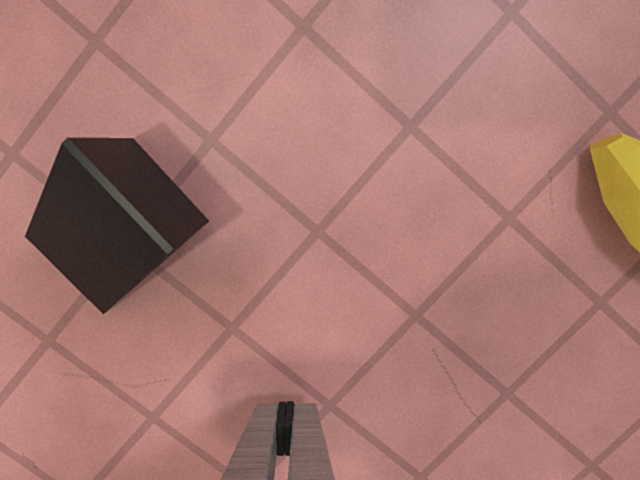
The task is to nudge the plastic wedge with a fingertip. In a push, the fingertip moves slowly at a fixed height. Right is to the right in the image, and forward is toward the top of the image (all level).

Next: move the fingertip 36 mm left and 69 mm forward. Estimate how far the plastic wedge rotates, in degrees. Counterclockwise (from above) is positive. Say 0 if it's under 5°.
33

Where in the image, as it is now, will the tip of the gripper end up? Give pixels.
(164, 205)

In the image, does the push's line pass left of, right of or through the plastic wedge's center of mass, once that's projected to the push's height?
Right of it
